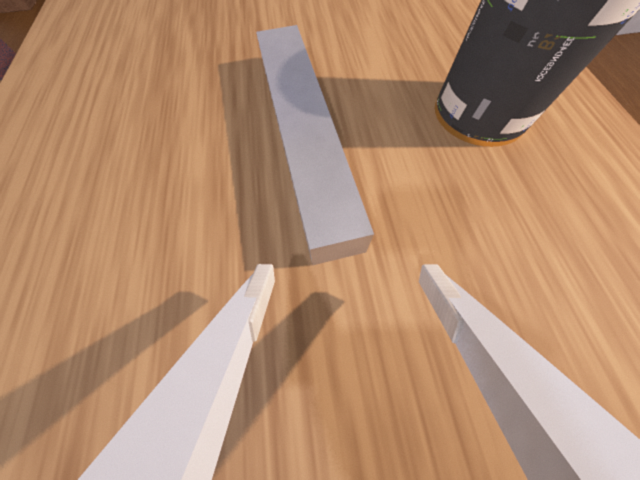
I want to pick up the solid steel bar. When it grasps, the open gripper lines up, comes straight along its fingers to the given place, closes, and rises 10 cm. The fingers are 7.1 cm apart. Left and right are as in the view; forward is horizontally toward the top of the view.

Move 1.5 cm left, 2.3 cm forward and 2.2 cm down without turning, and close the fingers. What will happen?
It swings in the fingers, since they grip too far from its center of mass.
